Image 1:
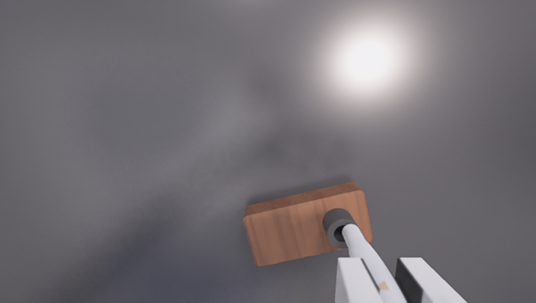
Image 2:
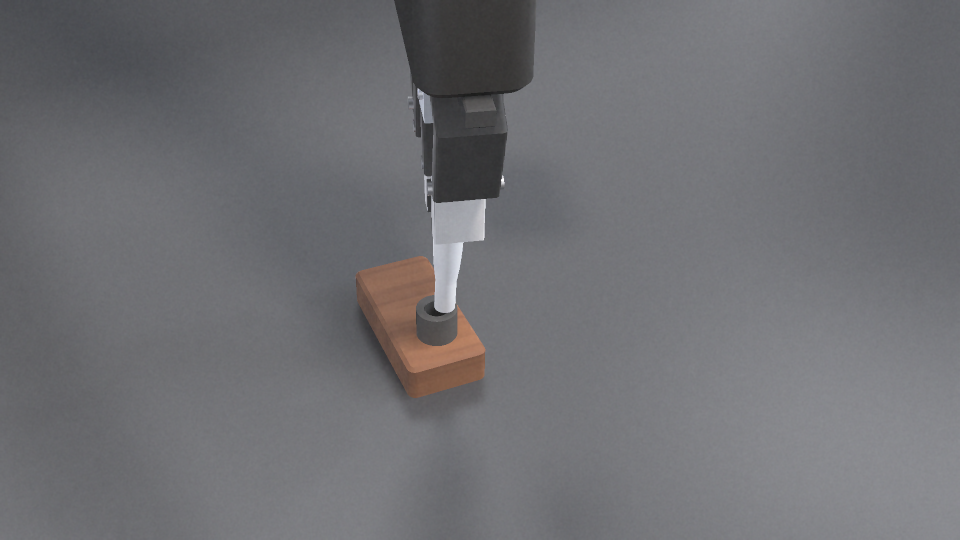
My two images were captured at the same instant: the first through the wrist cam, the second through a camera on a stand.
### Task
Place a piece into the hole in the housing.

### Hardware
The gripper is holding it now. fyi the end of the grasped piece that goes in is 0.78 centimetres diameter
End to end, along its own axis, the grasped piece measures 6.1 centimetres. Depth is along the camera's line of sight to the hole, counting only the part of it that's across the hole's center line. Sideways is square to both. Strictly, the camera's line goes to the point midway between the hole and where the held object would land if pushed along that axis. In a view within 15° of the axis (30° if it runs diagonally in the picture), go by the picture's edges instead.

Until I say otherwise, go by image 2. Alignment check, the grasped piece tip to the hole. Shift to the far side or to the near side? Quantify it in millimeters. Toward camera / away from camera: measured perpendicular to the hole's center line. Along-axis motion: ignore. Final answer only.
2.1 mm to the far side

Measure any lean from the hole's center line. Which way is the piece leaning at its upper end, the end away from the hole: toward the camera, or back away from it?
Back away from it
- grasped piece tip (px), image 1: (350, 231)
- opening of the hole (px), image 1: (343, 234)
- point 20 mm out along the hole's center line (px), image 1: (356, 259)
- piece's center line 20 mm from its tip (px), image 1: (362, 255)
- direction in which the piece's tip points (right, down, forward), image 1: [0.07, -0.17, 0.98]
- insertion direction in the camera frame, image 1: [0.01, -0.23, 0.97]
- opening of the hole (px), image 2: (436, 308)
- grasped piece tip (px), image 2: (444, 306)
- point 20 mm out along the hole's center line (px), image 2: (436, 266)
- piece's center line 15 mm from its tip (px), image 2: (446, 273)
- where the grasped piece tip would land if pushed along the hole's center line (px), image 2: (444, 311)
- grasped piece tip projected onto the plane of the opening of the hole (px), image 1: (349, 229)

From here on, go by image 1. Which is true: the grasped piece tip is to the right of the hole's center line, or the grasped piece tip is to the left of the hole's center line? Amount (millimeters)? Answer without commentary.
3.4 mm right
